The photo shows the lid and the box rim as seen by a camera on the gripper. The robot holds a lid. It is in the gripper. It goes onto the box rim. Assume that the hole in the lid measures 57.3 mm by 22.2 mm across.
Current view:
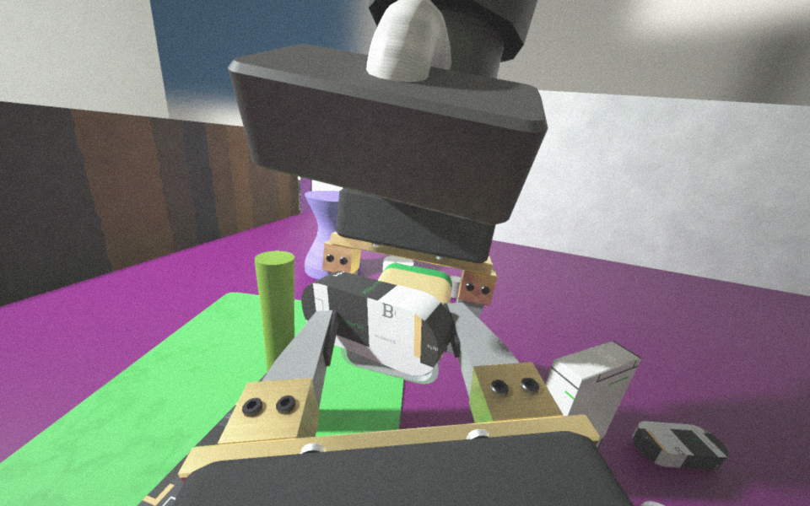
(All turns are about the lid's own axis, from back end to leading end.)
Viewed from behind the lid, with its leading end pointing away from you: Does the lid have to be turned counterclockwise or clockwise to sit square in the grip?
counterclockwise
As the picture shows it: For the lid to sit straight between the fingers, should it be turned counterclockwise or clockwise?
counterclockwise
